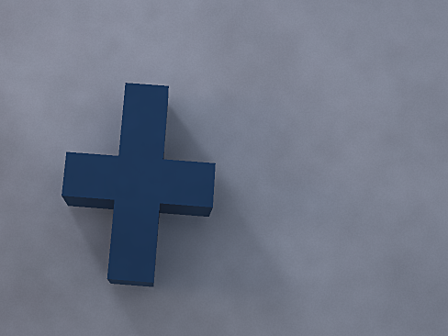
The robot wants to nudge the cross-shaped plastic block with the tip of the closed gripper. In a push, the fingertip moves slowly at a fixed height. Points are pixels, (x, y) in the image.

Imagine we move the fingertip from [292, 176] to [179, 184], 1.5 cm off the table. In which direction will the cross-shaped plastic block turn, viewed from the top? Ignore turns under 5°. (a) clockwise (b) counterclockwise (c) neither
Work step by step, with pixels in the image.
In the image, it goes mostly left.
The center of mass is at [139, 185].
The push's line passes through the center of mass.
Pushing left, through the center of mass, slides it with almost no turn.
Answer: c
